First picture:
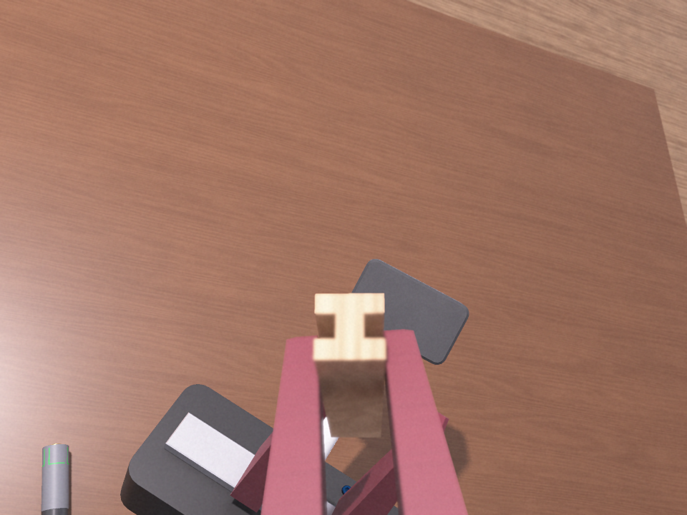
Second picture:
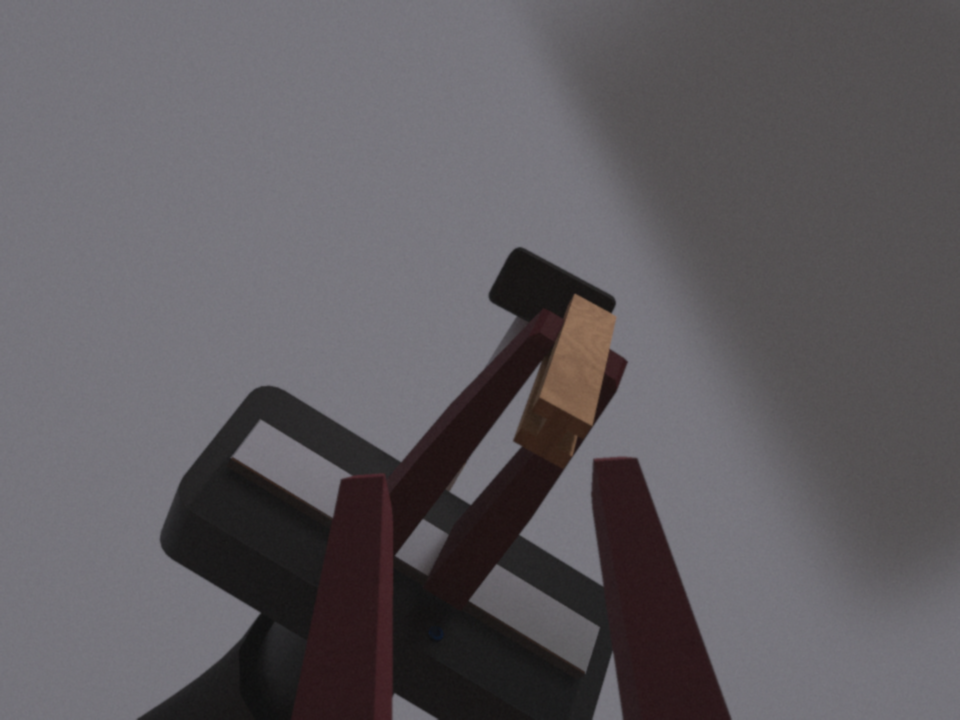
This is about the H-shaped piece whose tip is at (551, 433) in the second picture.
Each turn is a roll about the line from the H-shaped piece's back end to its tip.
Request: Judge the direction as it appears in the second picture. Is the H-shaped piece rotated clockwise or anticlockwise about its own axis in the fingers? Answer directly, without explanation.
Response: Anticlockwise
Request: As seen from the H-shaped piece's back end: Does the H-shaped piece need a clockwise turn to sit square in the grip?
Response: No
